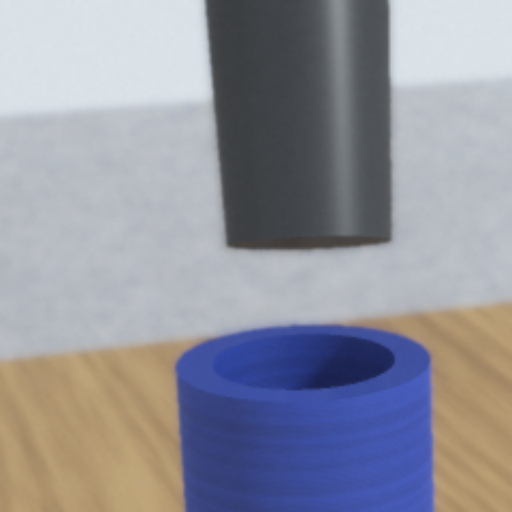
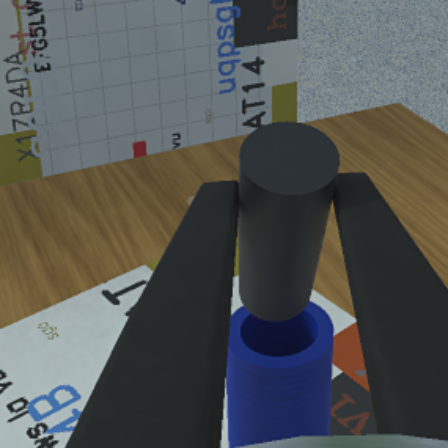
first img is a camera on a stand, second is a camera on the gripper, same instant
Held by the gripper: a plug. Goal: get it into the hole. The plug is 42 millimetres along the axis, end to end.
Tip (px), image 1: (309, 243)
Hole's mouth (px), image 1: (303, 360)
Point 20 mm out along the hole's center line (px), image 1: (294, 153)
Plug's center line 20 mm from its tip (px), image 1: (298, 28)
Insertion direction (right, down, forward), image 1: [0.00, 0.93, 0.37]
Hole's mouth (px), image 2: (279, 329)
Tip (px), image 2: (275, 289)
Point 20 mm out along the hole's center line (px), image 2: (279, 254)
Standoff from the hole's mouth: 11 mm
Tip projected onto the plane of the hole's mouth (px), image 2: (275, 331)
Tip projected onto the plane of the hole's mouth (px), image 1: (314, 358)

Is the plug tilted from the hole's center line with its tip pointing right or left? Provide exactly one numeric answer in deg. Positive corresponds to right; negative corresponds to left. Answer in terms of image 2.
-3.7

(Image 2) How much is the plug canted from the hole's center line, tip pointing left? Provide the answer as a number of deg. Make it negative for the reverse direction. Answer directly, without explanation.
+3.7

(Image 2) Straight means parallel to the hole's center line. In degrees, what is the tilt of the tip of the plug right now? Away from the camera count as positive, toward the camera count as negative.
+19.1°

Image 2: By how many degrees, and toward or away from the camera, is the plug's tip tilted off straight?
19.1 degrees, away from the camera.

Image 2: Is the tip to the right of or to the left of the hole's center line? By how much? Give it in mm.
Left, 1 mm

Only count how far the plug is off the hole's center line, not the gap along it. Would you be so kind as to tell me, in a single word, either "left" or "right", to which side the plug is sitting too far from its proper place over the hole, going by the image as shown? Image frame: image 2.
left

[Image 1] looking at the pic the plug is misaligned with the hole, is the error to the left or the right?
to the right

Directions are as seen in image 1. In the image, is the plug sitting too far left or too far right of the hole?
Right
